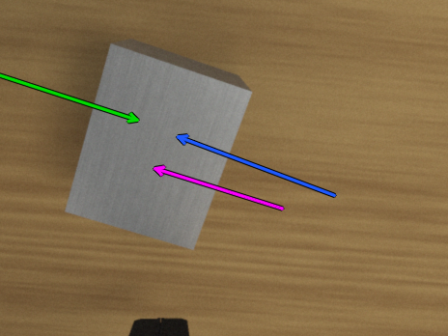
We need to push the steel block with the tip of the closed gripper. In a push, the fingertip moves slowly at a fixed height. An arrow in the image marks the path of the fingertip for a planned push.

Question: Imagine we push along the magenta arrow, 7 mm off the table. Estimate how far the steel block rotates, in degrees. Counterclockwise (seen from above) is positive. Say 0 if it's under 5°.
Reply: -41
